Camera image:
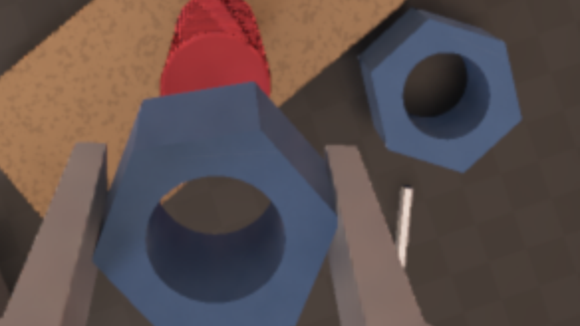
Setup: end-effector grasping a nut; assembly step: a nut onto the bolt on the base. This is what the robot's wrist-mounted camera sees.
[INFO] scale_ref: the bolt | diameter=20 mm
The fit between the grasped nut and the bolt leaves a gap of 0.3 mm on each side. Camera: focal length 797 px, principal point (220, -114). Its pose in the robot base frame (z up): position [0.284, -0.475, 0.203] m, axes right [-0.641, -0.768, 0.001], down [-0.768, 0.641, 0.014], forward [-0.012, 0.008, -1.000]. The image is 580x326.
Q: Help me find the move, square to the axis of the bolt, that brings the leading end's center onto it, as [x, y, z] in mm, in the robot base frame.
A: [10.3, -8.6, 0.0]
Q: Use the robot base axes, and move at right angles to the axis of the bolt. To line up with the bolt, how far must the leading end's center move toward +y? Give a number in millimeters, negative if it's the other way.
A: -8.6
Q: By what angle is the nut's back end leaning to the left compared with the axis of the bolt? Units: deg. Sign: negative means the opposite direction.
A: 0
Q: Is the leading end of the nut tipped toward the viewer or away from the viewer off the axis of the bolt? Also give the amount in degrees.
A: Toward, 9 deg
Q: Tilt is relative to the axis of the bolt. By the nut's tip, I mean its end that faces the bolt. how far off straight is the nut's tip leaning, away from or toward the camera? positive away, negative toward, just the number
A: -9°
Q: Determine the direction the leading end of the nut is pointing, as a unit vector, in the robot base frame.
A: [0.13, -0.10, -0.99]
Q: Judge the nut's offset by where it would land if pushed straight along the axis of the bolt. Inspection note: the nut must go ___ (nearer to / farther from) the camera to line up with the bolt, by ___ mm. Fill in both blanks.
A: Nearer to, 13.4 mm
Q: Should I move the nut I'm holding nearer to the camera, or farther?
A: I should move it nearer.
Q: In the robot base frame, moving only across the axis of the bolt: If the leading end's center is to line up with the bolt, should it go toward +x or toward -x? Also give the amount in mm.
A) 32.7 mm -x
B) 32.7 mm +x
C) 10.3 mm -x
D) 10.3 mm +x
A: D
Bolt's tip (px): (215, 87)
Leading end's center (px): (215, 178)
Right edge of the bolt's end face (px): (267, 88)
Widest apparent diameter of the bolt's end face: 103 px
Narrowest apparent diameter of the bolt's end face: 102 px
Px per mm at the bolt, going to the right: 5.7
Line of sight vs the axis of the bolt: 15 deg
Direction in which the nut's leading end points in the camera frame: [-0.01, -0.17, 0.98]
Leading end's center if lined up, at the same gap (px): (215, 98)
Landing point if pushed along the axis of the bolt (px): (215, 164)
